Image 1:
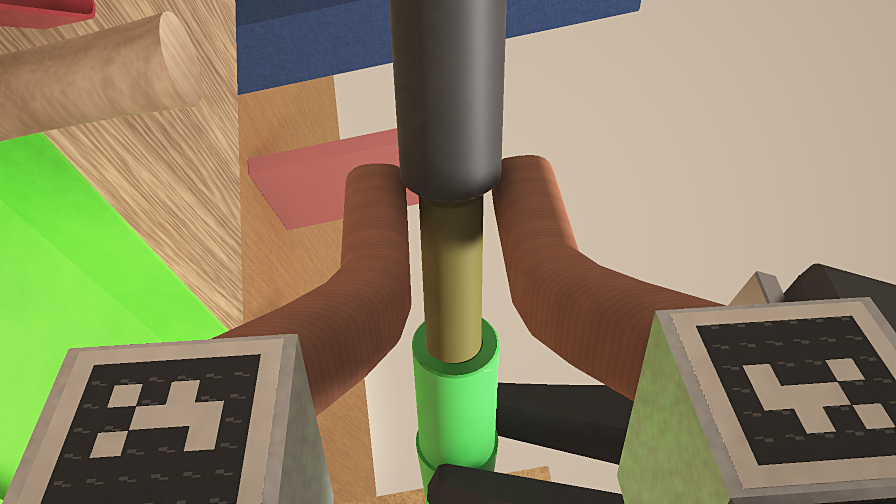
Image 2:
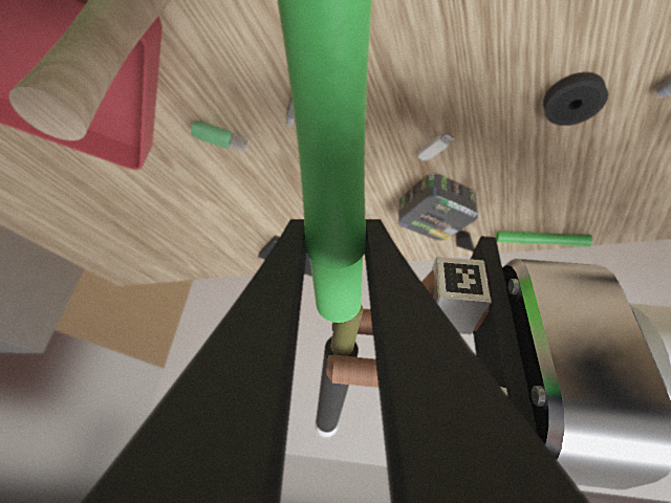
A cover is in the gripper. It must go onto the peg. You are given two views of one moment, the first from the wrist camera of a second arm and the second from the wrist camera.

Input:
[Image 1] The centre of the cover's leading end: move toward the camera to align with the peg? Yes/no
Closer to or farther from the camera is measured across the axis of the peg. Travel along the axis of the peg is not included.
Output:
yes
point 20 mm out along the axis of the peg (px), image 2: (359, 262)
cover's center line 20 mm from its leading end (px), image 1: (456, 422)
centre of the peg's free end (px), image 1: (453, 352)
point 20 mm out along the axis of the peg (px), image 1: (455, 445)
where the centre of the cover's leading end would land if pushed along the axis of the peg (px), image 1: (455, 334)

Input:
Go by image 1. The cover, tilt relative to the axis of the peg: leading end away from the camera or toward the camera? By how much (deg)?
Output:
toward, 6°

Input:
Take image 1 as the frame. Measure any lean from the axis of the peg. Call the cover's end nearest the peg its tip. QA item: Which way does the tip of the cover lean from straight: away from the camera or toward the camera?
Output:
The tip leans 6° toward the camera.
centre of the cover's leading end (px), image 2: (338, 302)
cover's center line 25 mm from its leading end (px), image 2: (335, 244)
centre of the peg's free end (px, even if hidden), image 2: (350, 305)
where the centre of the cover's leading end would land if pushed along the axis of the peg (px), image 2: (338, 305)
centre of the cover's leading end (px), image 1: (455, 341)
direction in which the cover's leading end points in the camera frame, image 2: [0.03, 0.63, 0.78]

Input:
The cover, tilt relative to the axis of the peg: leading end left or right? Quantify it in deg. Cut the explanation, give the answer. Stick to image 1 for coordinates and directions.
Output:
0°

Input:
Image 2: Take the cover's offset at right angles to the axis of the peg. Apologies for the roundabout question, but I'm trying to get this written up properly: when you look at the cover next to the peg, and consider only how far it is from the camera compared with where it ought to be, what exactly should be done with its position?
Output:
Move it farther from the camera
